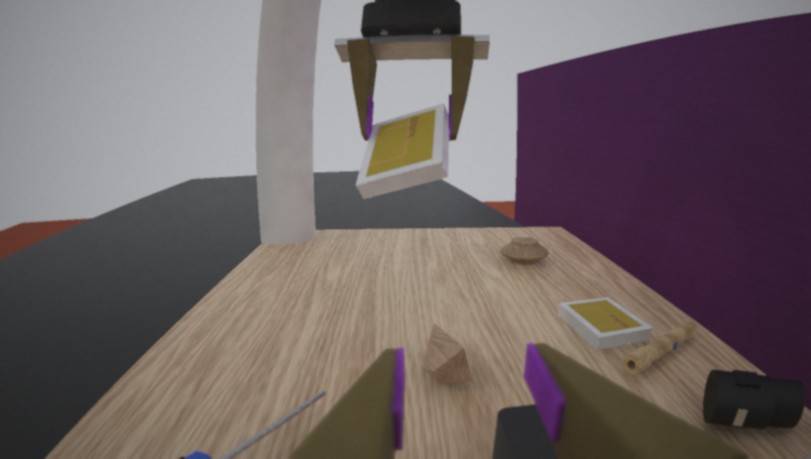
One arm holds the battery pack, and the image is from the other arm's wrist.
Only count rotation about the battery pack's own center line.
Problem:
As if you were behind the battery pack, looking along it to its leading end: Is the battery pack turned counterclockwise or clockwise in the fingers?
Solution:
Clockwise

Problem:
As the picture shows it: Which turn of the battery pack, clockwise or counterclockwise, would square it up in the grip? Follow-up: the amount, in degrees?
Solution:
Clockwise, 18 degrees

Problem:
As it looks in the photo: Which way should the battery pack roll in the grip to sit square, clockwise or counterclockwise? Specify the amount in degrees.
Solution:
Clockwise, 18 degrees
